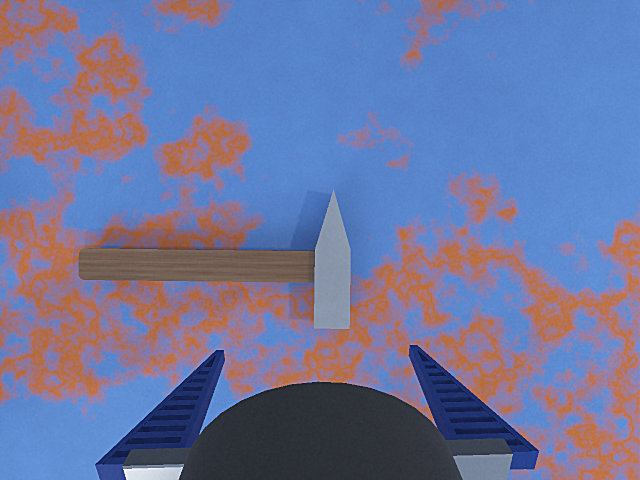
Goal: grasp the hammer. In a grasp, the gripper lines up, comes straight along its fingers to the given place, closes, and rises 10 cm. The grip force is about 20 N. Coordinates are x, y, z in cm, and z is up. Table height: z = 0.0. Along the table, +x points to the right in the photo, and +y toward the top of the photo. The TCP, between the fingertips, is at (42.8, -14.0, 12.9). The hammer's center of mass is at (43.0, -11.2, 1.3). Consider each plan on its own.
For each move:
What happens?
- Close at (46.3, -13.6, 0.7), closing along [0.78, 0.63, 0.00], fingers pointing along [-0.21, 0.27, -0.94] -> A finger catches its edge, and pushes it aside.
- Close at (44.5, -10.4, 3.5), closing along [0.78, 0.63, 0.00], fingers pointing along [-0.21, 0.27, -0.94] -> The fingers miss it, and close on air.
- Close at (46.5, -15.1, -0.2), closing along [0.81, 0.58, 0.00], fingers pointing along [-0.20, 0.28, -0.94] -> A finger hits the table on the way in.
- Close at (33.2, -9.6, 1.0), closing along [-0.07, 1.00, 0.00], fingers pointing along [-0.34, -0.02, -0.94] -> It swings in the fingers, since they grip too far from its center of mass.
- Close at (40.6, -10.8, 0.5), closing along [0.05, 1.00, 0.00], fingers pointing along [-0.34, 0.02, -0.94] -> It's held firmly, and lifts cleanly.
